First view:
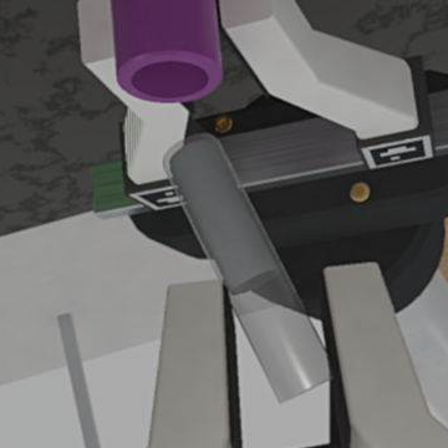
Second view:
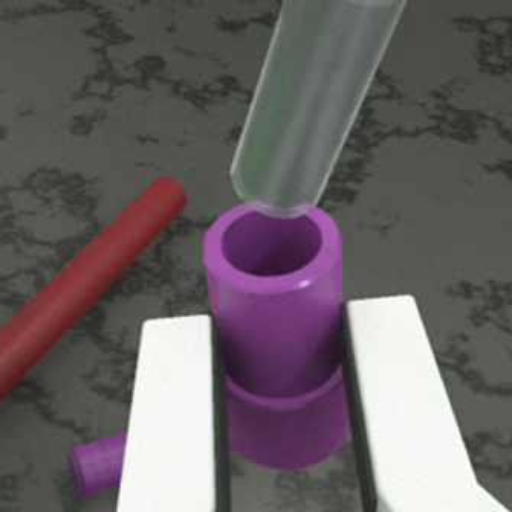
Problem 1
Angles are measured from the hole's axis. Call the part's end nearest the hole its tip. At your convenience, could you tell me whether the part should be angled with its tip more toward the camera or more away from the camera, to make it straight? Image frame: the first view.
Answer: Toward
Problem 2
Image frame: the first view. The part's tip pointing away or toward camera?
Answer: away
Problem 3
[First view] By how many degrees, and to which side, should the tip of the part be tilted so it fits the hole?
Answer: 20° to the right
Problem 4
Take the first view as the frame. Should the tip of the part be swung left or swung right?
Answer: It should be swung right.
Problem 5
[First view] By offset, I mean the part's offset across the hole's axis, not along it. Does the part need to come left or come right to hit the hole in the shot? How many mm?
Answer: Left, 2 mm
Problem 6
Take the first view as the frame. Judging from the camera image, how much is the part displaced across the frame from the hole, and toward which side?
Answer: 2 mm toward the right
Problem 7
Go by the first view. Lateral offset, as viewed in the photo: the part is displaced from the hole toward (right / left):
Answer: Right
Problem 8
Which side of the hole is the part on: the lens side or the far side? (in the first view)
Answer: the far side
